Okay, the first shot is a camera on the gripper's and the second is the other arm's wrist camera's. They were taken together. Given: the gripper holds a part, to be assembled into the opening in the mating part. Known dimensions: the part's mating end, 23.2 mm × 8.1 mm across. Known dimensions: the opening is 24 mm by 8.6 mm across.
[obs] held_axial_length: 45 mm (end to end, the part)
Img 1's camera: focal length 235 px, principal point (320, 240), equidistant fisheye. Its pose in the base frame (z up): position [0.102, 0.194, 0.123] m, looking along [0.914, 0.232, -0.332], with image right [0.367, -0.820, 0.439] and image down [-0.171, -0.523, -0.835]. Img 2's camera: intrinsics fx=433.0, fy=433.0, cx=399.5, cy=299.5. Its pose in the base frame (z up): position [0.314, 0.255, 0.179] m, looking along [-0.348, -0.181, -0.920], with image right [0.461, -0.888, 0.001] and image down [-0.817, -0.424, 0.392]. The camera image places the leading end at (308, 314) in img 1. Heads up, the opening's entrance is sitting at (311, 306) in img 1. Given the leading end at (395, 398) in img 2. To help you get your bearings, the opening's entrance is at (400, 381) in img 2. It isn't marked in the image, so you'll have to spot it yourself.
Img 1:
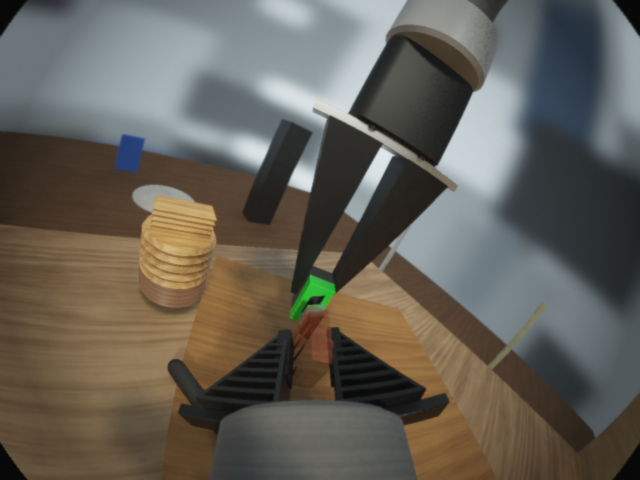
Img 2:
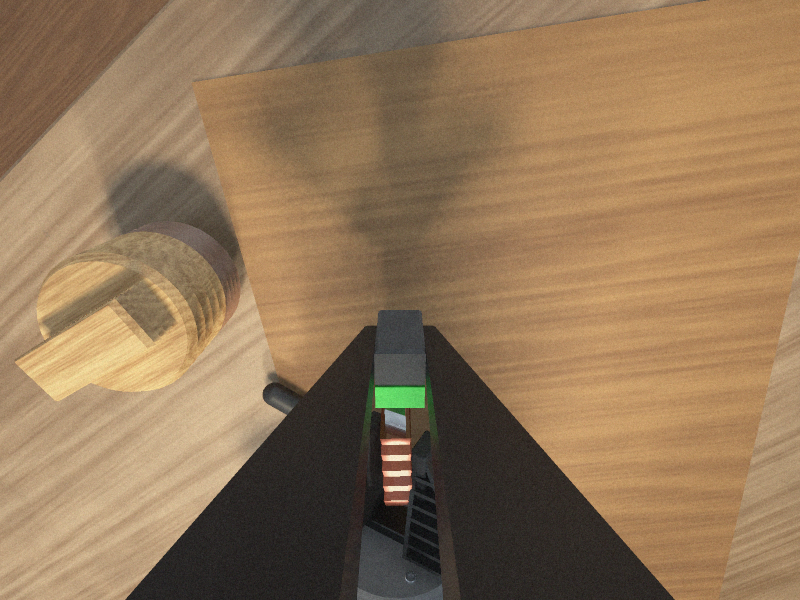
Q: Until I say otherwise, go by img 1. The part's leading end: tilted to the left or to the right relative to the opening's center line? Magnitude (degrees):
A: left, 1°
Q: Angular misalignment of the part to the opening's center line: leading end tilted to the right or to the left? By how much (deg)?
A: left, 1°
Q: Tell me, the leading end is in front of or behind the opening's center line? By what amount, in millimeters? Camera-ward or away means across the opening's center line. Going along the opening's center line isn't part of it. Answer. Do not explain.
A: 0 mm
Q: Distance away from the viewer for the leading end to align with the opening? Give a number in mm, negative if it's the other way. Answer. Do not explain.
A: 0
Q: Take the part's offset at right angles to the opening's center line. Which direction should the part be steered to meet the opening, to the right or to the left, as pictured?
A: It should be steered to the right.
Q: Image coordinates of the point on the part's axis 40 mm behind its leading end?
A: (311, 367)
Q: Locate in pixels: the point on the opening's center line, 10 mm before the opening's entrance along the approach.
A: (312, 316)
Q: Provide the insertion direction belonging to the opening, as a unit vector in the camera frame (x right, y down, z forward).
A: [-0.04, -0.41, 0.91]
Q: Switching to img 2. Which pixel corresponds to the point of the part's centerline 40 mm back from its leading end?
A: (398, 472)
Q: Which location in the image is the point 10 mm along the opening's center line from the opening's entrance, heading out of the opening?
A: (400, 402)
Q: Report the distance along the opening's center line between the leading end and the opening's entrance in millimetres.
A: 8 mm
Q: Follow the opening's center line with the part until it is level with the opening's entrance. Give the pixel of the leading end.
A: (395, 381)
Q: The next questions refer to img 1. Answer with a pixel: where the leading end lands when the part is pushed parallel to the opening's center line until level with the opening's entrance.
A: (308, 305)
